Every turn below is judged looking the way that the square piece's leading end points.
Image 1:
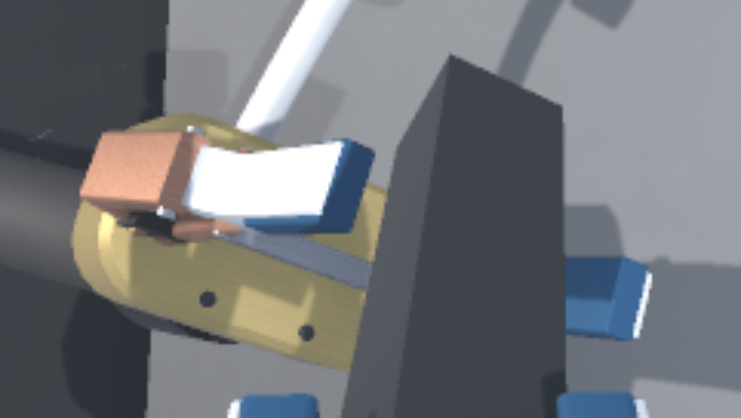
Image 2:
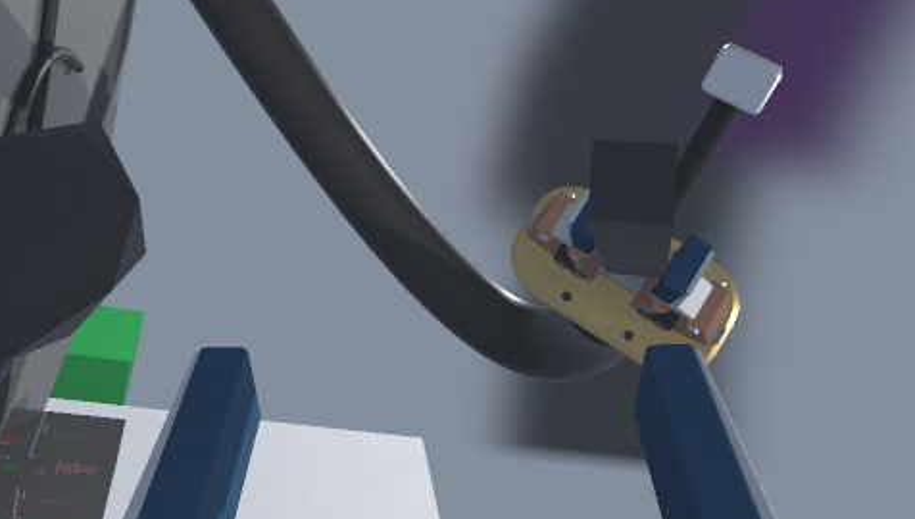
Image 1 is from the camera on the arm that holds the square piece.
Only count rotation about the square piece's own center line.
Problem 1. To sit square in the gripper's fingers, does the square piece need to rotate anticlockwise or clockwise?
anticlockwise

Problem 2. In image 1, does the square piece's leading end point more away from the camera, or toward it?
away

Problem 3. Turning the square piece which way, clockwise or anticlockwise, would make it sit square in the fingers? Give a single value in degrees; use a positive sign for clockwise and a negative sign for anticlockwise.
-26
